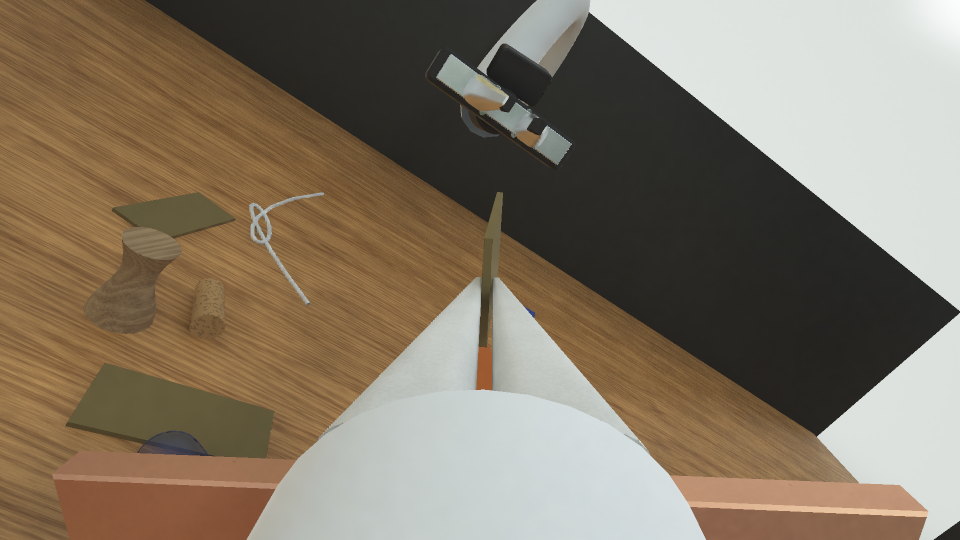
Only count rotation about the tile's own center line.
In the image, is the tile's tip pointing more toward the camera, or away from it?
away
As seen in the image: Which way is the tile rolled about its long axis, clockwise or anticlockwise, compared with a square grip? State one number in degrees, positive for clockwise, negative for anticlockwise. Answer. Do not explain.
1
